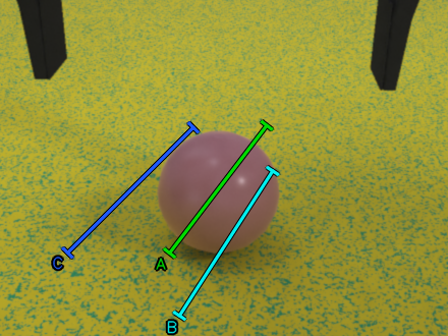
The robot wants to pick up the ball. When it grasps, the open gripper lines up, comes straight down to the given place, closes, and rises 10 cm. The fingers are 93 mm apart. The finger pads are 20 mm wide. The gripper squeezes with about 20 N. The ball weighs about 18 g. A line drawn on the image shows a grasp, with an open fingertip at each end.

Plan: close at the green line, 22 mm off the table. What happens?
It's held firmly, and lifts cleanly.
